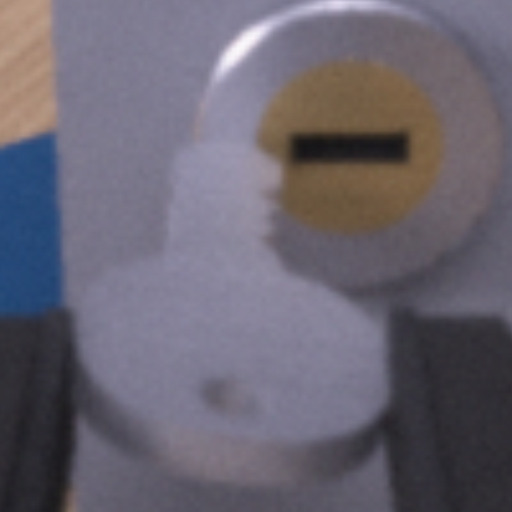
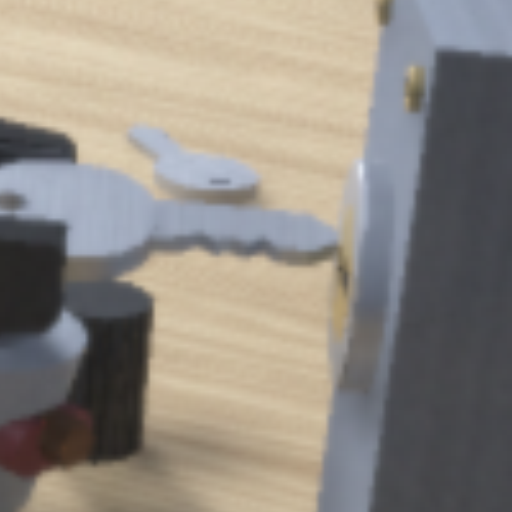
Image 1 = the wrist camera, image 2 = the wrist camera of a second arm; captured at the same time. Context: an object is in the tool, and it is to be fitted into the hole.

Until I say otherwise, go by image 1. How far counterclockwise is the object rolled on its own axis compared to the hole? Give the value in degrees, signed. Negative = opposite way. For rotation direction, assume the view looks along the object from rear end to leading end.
-10
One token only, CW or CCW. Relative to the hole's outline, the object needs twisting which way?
CCW
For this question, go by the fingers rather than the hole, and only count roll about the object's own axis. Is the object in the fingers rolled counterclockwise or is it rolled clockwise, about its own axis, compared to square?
clockwise
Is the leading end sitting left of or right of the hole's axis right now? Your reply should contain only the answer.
left
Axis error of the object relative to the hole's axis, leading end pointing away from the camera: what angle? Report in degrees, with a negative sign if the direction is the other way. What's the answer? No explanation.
0
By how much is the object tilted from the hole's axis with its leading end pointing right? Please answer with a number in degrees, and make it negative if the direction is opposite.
0
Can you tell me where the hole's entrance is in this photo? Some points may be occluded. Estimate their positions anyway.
(349, 148)
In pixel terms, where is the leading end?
(230, 152)
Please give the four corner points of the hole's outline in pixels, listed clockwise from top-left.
(289, 133), (409, 131), (409, 162), (290, 165)
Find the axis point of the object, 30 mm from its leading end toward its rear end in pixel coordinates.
(230, 370)
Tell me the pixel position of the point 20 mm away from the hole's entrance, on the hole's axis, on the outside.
(368, 281)
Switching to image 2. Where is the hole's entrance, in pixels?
(343, 274)
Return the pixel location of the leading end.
(336, 243)
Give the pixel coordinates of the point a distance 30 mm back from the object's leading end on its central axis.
(56, 218)
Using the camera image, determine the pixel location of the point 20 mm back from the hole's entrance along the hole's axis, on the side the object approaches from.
(151, 257)
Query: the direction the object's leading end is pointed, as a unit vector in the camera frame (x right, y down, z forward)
[0.99, 0.08, 0.11]
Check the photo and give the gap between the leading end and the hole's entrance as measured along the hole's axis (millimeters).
0.2 mm
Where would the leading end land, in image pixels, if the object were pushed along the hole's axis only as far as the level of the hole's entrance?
(337, 243)
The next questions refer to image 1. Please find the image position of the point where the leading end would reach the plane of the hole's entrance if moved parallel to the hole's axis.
(230, 151)
